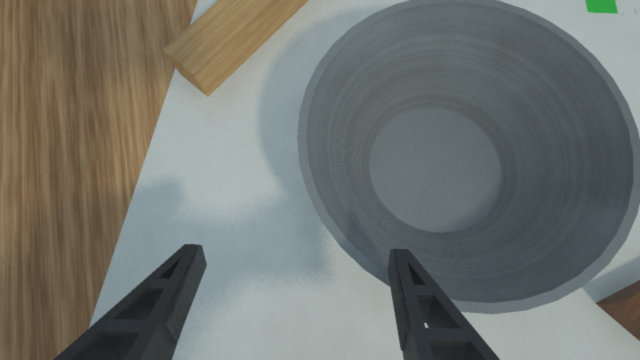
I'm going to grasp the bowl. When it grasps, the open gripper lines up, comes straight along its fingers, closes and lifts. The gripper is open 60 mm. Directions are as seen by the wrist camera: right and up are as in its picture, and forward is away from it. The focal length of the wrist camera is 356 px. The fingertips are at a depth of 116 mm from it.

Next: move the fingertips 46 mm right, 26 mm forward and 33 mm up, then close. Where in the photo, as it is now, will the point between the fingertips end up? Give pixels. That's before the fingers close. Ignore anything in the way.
(415, 160)

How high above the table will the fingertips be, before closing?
38 mm

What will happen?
A finger hits the bowl on the way in.

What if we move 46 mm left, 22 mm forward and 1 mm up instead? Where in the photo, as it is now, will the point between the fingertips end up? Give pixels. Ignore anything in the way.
(182, 241)

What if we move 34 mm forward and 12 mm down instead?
(301, 268)

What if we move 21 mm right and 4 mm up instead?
(360, 245)

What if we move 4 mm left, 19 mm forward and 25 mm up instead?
(289, 179)

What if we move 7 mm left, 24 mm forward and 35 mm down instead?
(283, 333)
